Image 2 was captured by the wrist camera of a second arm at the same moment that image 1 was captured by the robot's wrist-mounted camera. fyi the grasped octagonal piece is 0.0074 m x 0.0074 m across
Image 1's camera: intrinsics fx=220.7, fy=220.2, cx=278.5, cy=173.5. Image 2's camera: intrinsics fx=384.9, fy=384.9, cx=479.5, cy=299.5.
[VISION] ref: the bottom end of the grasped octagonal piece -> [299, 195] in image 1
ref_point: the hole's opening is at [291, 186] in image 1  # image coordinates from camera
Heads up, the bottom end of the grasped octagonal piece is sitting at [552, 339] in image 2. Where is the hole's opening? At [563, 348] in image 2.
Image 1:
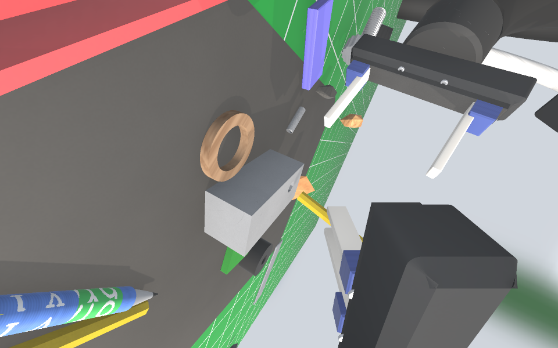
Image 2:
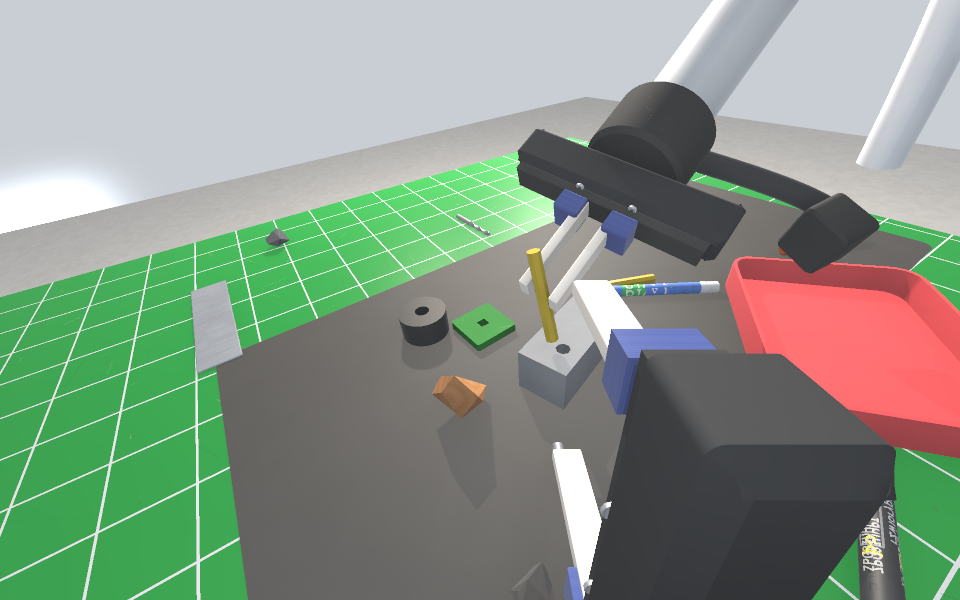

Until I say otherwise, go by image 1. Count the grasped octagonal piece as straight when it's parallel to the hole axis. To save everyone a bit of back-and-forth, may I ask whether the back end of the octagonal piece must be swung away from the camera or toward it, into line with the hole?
Toward
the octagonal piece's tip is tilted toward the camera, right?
yes
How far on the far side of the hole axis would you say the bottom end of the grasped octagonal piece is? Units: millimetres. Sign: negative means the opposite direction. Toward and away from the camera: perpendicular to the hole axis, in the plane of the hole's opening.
6
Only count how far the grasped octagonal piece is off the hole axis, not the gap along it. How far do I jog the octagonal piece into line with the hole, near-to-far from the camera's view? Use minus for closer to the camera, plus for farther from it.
-6 mm
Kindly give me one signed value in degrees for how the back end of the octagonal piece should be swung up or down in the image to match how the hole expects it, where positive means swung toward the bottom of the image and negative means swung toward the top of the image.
-13°
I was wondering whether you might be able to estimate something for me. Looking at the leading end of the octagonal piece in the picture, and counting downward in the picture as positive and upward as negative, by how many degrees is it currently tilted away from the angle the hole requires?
-13°
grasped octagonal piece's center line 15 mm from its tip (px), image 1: [315, 207]
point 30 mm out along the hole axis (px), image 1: [328, 204]
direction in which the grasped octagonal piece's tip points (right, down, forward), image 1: [-0.78, -0.61, 0.17]
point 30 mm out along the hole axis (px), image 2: [565, 310]
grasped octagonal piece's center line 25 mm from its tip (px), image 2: [544, 303]
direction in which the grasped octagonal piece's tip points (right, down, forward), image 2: [0.26, 0.87, 0.42]
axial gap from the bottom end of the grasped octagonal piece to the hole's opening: 8 mm
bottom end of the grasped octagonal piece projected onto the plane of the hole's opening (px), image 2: [551, 348]
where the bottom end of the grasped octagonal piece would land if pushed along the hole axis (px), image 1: [291, 190]
